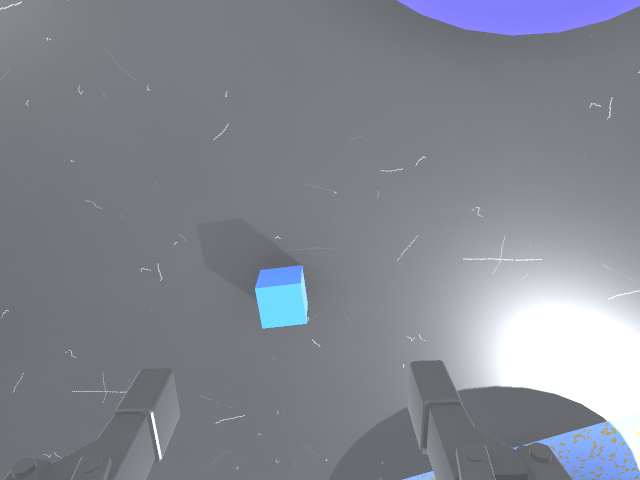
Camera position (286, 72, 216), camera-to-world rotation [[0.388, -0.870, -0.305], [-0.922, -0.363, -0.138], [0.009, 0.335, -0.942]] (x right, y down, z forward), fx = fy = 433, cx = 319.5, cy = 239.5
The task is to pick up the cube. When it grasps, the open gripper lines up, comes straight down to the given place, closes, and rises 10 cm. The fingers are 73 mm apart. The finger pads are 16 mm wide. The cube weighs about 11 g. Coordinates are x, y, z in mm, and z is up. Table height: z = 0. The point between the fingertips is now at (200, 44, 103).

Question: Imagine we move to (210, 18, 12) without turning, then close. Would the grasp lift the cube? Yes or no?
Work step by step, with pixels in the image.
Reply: Open fingertips: (284, 275) and (425, 271)
Their height above the table: 12 mm
Way in: a finger hits the cube at (263, 300).
Answer: No
